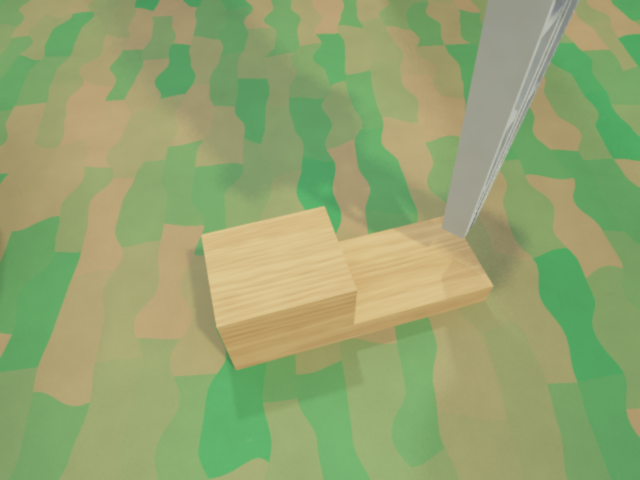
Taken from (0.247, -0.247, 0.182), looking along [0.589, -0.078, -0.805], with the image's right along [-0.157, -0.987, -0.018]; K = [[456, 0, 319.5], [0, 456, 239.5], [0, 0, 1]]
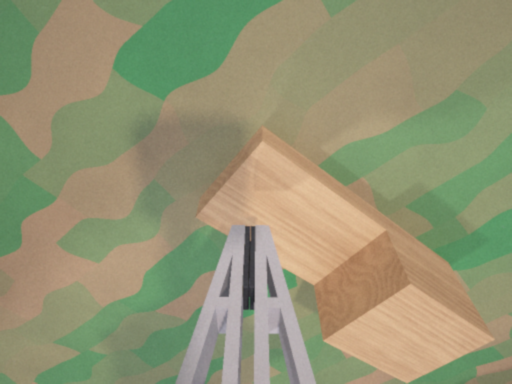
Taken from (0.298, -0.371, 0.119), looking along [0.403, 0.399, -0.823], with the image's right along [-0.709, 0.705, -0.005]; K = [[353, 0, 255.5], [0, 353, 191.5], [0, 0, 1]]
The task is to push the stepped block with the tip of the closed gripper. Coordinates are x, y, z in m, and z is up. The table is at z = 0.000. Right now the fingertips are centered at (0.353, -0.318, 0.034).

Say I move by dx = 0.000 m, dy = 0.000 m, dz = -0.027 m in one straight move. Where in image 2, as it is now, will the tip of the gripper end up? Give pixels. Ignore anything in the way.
(251, 189)

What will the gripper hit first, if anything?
The stepped block

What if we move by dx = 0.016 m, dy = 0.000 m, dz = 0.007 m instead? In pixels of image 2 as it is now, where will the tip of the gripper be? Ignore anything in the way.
(215, 277)

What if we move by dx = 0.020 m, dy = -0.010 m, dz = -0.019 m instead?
(195, 217)

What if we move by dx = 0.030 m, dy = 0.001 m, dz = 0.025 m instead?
(181, 346)
